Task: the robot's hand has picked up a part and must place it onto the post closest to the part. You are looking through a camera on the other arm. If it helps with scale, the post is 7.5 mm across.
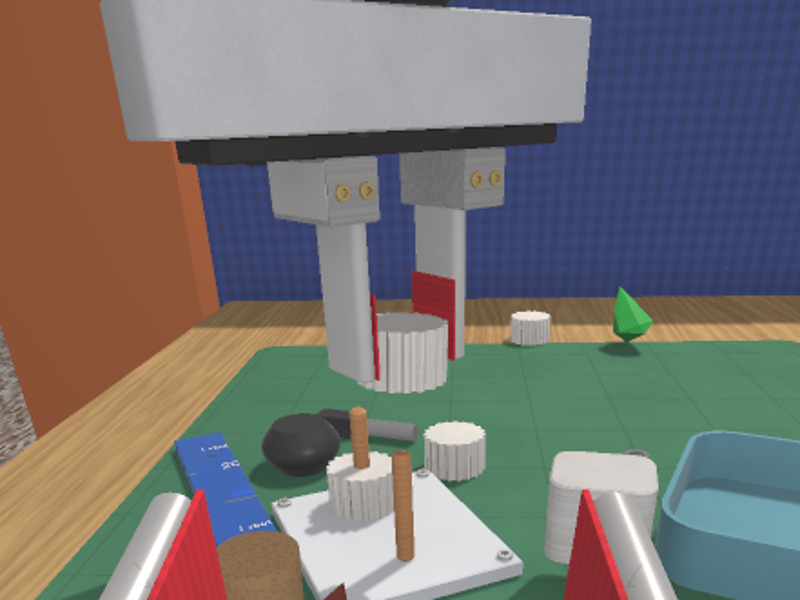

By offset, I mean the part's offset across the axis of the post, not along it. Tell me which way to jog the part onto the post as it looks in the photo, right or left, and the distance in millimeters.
Left, 1.2 millimeters

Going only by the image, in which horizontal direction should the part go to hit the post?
Leftward

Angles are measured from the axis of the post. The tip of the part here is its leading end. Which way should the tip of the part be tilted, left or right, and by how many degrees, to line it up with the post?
Right, 2 degrees

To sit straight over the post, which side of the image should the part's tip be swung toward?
Right

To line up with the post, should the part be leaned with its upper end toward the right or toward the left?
Its upper end should be leaned toward the left.
